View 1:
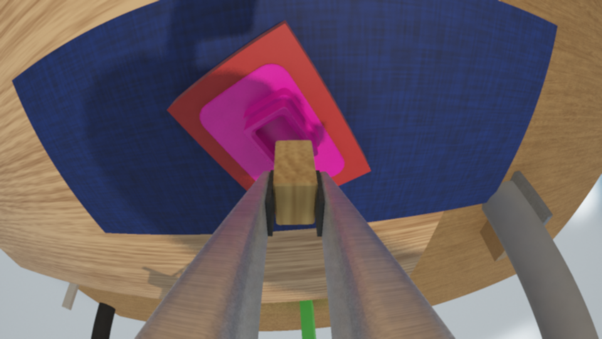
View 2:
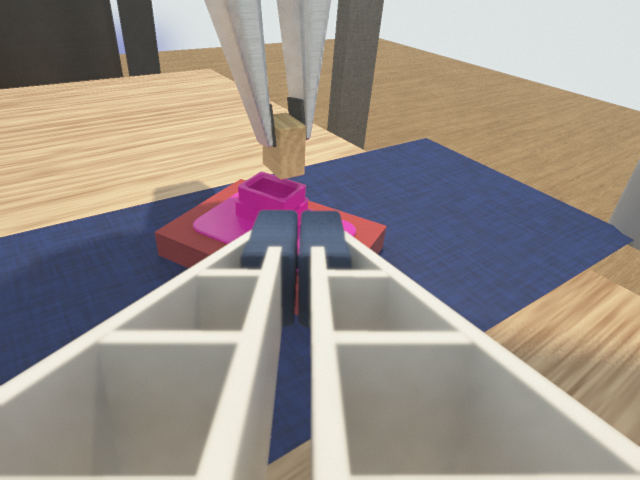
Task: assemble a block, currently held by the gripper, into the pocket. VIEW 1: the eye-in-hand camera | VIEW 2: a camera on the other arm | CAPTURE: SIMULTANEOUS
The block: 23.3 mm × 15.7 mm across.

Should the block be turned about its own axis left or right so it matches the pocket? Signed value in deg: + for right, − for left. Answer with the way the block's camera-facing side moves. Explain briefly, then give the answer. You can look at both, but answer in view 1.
Across its leading end, its midline runs from [278, 160] to [309, 160]
Matched to the pocket, that would run from [280, 167] to [307, 154]
So it's rolled about 31° right
So: -31
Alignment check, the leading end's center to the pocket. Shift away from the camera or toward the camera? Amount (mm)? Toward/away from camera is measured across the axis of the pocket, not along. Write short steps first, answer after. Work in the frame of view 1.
View 1: leading end at [293, 160], pocket at [281, 143]
View 2: leading end at [283, 169], pocket at [272, 185]
Let g be the gap along the axis, d the offset away from view 1's camera, and s the offset to the right in view 1
s ≈ 5.4 mm
In view 1 it looks 7.9 mm out along the axis: 0.57 g + 0.82 d - 0.03 s = 7.9
In view 2 it looks 9.1 mm out along the axis: 0.89 g - 0.42 d + 0.2 s = 9.1
Solving: g = 10.3 mm, d = 2.7 mm
So: toward, 2.7 mm
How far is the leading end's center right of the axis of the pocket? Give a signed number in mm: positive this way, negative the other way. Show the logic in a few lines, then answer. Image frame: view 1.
Leading end at [293, 160], pocket at [281, 143]
Gap along the axis ≈ 10.3 mm
Pushed straight in, it lands at [293, 147]
Its miss has a component of 11.0 px right
Scale that way ≈ 2.04 px/mm
Offset = 11.0 / 2.04 = 5.4 mm
So: 5.4
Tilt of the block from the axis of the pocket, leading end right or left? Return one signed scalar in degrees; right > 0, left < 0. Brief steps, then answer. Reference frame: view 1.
Leading end at [293, 160]
20 mm back along its center line: [294, 191]
If it were straight, that would be at [295, 191]
The difference has a component of 0.6 px left
At about 2.5 px/mm, that's 0.6 / 2.5 = 0.2 mm
Its rear end leans asin(0.2 / 20) = 1° that way, so its leading end points right
So: 1
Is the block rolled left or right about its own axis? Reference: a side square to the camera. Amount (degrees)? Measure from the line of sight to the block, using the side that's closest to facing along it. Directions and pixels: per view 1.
right, 1°
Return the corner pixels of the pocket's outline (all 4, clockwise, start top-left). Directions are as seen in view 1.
[253, 133], [282, 116], [309, 152], [281, 166]
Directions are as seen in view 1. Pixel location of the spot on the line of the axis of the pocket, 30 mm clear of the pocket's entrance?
[281, 186]
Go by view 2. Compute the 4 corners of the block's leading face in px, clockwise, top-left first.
[263, 164], [285, 160], [303, 174], [280, 179]
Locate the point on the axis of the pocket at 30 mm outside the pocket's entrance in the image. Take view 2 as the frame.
[272, 135]
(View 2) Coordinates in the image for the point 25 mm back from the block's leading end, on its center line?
[283, 126]
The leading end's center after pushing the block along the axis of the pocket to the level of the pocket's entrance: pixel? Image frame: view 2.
[282, 185]
